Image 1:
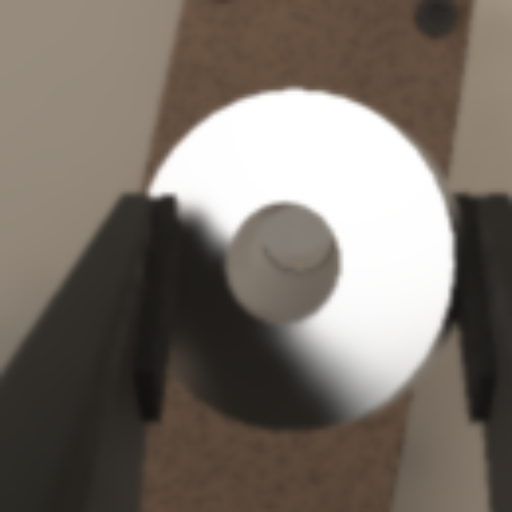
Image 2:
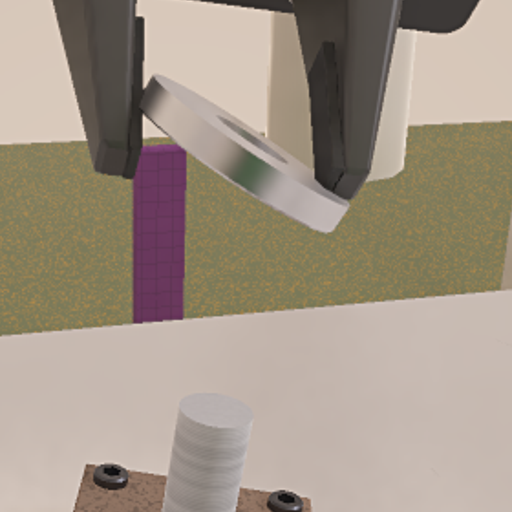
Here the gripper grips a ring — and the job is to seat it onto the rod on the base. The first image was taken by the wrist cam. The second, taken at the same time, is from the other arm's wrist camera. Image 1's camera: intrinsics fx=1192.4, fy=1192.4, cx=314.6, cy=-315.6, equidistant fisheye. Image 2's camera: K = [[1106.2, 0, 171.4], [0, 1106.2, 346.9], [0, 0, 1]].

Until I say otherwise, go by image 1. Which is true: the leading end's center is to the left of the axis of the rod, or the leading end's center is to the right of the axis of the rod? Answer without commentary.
Right
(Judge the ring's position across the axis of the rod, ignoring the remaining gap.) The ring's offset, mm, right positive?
1.5 mm
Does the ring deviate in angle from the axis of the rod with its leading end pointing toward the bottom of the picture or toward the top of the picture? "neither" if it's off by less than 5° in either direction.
neither
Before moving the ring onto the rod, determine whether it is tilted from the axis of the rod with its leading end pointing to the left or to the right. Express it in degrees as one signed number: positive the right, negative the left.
+25
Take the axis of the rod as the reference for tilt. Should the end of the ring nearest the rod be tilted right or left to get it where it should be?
left
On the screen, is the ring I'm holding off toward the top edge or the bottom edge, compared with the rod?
bottom
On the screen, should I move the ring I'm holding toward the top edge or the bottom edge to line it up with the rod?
top
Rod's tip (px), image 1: (293, 212)
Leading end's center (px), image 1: (304, 263)
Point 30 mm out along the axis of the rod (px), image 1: (287, 183)
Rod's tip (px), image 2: (216, 409)
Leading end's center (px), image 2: (234, 166)
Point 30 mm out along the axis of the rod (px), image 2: (255, 188)
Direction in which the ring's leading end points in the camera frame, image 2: [-0.54, 0.80, 0.28]
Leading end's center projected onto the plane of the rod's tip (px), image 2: (197, 384)
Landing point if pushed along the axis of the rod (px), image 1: (306, 275)
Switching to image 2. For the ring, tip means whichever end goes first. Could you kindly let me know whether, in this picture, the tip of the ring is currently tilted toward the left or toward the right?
The tip is tilted toward the left.
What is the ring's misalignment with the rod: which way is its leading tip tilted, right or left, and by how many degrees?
Left, 24 degrees
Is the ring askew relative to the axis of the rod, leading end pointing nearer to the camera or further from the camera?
Nearer
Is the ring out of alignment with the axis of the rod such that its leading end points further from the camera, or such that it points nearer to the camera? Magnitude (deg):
7° nearer
